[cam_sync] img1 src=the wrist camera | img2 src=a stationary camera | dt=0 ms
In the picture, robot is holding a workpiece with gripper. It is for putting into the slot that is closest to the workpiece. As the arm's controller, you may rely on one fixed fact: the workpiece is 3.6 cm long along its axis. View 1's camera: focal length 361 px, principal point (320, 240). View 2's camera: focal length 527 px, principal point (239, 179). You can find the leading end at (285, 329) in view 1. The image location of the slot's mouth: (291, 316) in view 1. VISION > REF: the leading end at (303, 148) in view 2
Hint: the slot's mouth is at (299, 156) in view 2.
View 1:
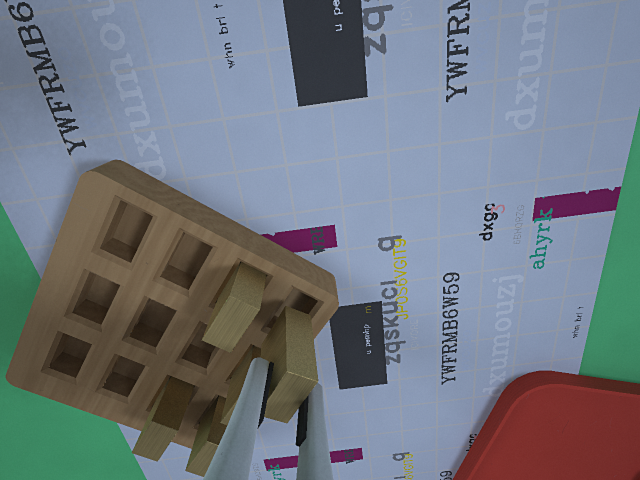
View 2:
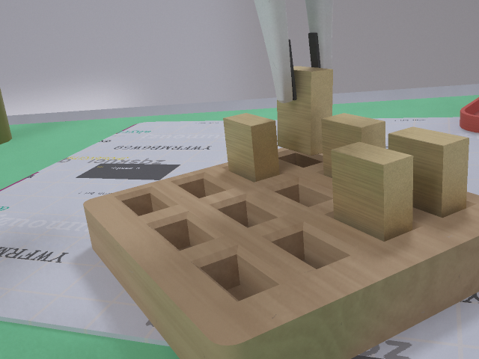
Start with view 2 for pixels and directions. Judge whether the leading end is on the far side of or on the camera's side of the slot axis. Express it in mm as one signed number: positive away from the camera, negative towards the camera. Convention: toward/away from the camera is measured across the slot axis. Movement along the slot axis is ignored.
-3.7
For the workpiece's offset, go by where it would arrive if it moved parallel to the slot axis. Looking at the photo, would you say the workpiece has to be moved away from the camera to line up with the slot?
Yes
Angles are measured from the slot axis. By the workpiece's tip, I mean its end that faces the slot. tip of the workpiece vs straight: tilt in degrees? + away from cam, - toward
-2°
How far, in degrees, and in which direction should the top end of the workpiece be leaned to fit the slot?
3° to the left
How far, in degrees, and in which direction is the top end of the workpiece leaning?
3° to the right
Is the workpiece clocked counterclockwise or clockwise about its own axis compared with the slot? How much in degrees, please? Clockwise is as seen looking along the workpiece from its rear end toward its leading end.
Counterclockwise, 3 deg
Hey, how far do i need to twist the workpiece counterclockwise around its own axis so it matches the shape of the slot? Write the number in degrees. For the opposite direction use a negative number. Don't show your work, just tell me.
-3
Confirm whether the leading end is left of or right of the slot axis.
Right
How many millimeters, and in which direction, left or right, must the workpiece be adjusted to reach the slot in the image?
2.2 mm, left
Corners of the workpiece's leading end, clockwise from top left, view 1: (285, 305), (310, 315), (286, 352), (261, 344)
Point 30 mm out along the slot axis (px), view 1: (289, 365)
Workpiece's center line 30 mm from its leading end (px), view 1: (286, 384)
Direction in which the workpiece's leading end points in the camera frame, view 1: [-0.10, -0.45, 0.89]
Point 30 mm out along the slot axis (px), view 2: (295, 93)
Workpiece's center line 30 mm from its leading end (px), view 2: (304, 83)
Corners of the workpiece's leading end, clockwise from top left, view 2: (277, 146), (297, 142), (331, 151), (310, 155)
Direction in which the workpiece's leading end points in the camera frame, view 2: [0.03, 0.95, 0.29]
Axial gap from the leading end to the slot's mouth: 5.0 mm
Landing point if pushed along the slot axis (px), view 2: (304, 158)
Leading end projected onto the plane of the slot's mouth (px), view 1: (286, 322)
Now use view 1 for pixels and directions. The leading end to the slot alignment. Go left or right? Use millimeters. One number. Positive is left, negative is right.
-2.3
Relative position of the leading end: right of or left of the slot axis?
Left
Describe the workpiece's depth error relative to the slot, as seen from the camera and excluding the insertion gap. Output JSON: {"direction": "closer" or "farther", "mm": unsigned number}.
{"direction": "farther", "mm": 3.7}
